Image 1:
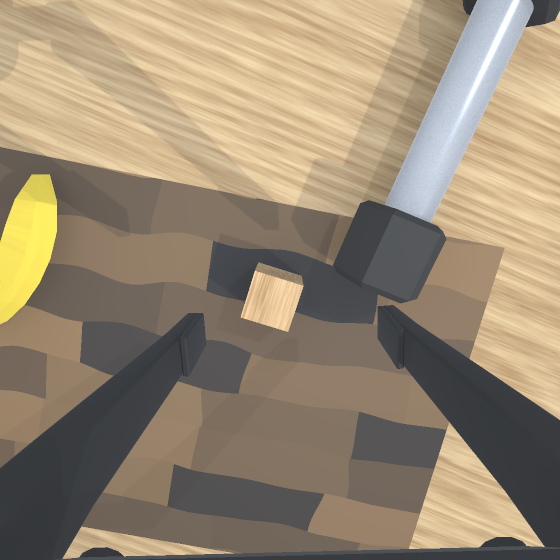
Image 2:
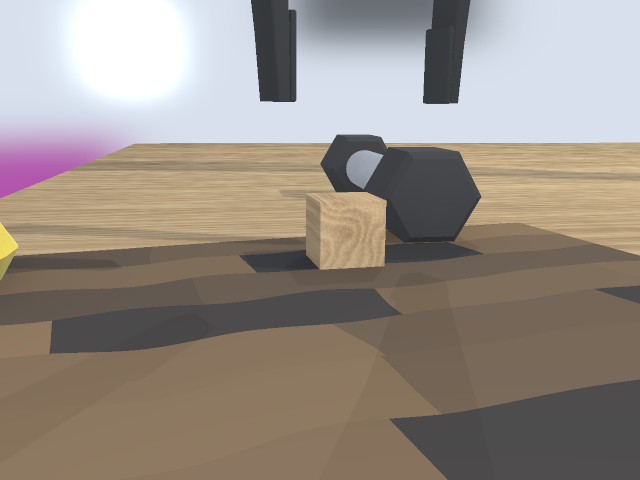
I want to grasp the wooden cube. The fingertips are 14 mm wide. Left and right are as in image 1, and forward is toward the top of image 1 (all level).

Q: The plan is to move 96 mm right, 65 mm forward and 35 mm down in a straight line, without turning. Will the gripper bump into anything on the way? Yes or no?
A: Yes
